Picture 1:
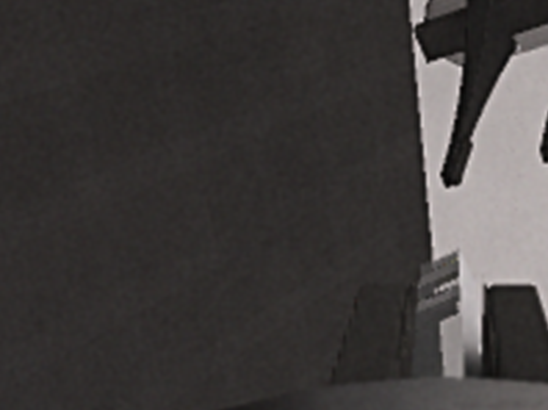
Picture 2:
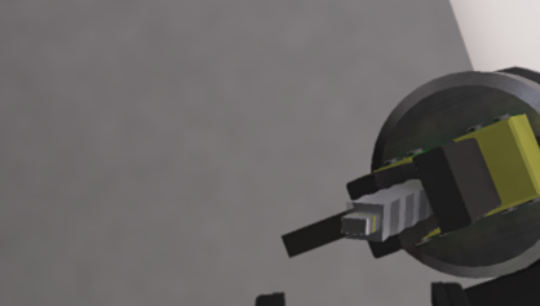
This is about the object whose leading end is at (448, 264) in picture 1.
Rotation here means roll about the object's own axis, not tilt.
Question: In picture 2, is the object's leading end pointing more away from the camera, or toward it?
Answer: Toward

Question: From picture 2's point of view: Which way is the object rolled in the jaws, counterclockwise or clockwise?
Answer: Clockwise

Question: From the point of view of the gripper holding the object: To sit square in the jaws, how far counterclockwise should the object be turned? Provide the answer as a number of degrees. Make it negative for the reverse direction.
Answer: -25

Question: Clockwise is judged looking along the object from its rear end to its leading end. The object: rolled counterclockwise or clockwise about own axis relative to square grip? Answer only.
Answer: Counterclockwise

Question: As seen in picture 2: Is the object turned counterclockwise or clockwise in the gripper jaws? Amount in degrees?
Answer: Clockwise, 25°

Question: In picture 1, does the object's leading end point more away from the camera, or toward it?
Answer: Away
